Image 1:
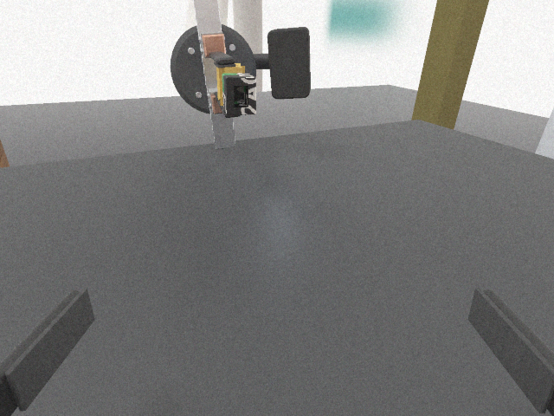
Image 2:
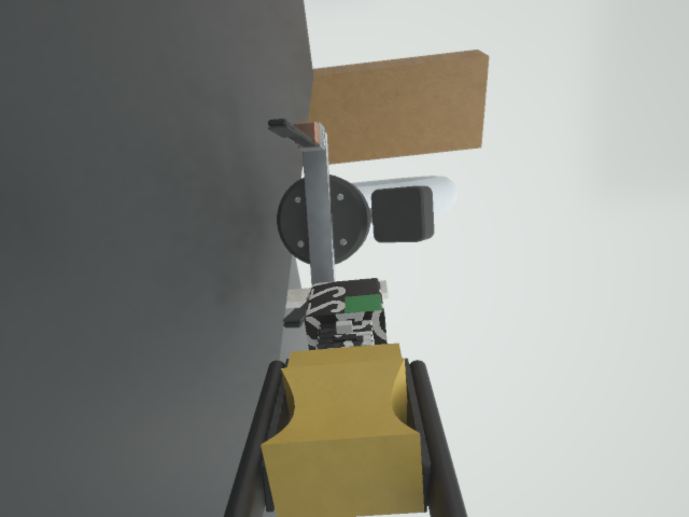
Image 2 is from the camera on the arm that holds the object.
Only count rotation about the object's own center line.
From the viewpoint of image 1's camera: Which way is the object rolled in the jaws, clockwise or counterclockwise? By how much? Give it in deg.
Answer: 5.4 degrees clockwise
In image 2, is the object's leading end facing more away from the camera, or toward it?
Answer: Away
